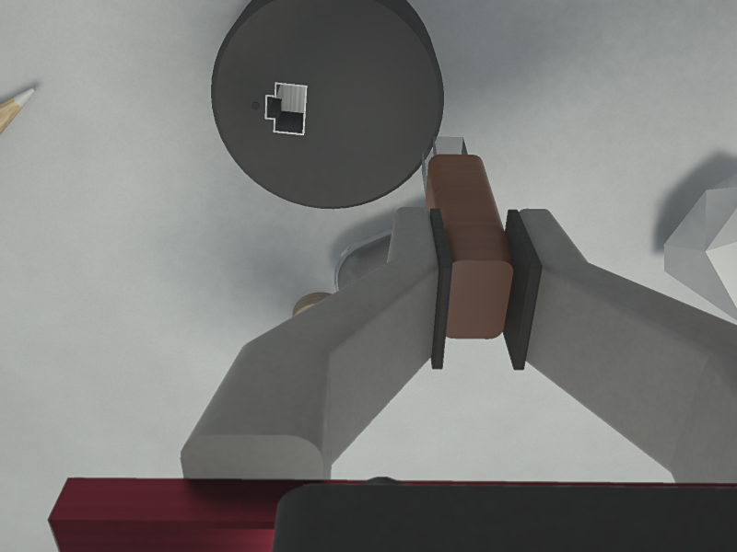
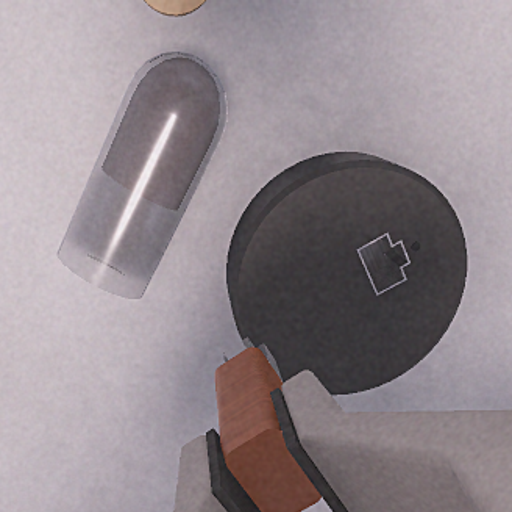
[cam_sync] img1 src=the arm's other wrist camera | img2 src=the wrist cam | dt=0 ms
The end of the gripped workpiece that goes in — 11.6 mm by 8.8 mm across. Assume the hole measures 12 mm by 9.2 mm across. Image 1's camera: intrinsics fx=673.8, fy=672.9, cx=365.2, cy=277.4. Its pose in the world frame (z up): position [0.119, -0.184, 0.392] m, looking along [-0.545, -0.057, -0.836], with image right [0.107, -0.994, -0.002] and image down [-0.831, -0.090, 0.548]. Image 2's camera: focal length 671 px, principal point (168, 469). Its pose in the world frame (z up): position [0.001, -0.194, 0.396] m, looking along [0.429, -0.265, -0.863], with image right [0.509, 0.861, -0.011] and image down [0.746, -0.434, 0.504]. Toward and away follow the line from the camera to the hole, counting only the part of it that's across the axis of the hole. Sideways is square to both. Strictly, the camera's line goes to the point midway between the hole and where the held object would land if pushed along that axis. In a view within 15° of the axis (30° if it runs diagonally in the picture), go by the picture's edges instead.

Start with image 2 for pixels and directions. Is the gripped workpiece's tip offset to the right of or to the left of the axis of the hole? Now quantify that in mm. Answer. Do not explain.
37.5 mm left
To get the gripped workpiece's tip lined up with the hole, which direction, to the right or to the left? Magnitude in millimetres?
37.5 mm right
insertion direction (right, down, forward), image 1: [0.00, -0.55, 0.84]
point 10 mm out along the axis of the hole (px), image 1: (285, 123)
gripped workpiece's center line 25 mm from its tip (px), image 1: (457, 214)
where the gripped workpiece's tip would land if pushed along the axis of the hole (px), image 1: (438, 129)
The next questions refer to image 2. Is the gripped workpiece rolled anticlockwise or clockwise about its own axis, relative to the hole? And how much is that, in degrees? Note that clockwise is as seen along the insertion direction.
5.3° anticlockwise
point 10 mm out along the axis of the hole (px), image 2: (393, 275)
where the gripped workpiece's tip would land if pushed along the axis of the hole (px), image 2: (242, 336)
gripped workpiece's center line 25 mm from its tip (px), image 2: (258, 407)
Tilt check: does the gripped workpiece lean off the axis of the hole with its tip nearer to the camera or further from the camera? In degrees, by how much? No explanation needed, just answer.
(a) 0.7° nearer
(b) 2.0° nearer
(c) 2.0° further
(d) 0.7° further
c
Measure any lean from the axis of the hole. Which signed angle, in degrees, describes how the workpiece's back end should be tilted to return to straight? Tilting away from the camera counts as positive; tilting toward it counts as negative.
+2.0°
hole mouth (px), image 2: (382, 264)
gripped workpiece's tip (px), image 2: (249, 364)
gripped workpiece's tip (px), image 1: (446, 160)
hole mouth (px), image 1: (289, 109)
